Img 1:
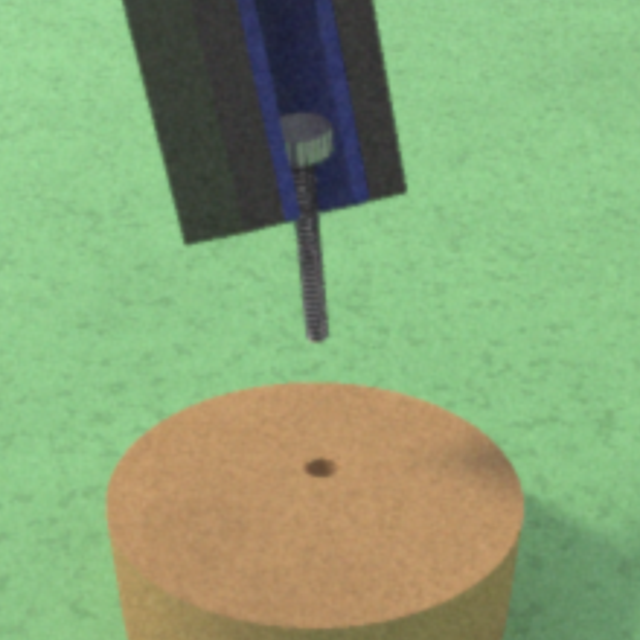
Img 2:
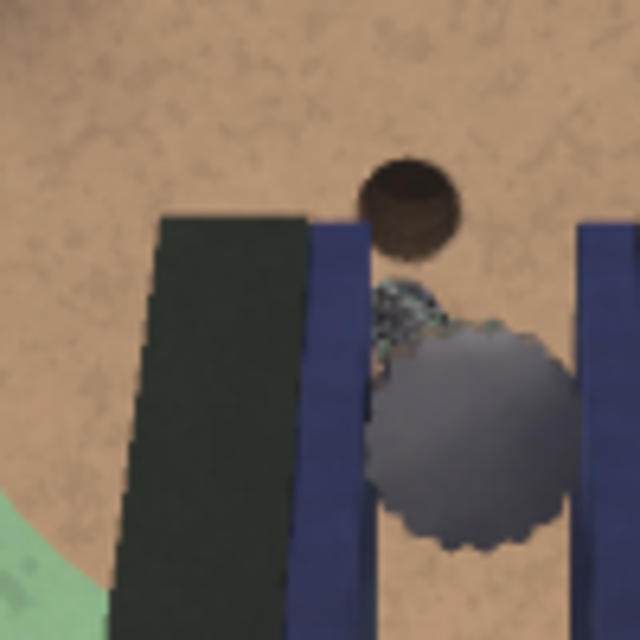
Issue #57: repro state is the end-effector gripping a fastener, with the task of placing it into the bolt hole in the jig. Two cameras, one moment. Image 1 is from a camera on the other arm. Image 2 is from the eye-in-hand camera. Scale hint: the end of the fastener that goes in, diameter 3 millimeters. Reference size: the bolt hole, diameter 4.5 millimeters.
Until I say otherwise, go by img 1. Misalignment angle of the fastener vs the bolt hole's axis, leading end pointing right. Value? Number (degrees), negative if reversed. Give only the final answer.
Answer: 5

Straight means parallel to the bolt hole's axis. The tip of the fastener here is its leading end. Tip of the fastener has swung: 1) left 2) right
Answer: 2

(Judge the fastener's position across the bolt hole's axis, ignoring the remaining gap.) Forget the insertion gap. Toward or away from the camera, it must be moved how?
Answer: Toward the camera

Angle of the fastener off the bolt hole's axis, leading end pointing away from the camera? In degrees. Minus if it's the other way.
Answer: 5
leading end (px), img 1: x=317, y=337
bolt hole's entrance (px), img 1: x=321, y=467
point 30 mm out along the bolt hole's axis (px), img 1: x=322, y=244
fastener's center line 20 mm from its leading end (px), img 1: x=302, y=174
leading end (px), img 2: x=398, y=313
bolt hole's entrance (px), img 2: x=407, y=210
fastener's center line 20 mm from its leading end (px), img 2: x=458, y=411
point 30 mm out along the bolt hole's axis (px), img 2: x=390, y=352
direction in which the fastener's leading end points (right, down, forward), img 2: [-0.12, -0.20, 0.97]
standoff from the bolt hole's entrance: 18.2 mm
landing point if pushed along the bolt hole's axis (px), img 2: x=407, y=232
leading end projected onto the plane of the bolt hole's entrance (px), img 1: x=317, y=463
